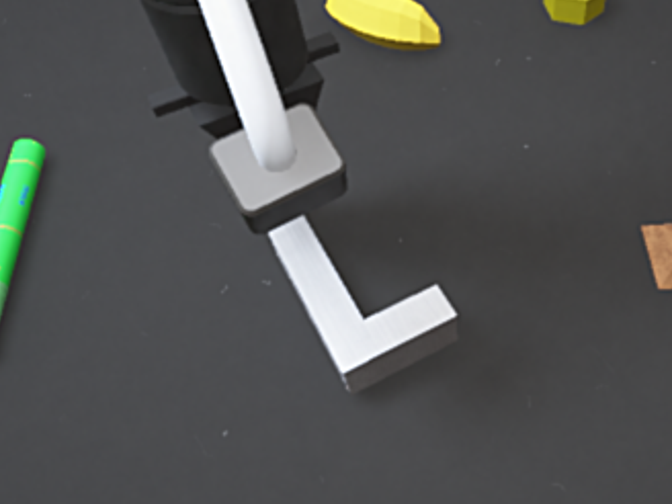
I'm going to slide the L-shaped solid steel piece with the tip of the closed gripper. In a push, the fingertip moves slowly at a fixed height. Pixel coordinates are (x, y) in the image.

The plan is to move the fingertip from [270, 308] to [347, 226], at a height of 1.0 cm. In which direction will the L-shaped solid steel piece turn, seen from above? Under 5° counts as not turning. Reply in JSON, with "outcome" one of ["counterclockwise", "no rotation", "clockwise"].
{"outcome": "clockwise"}
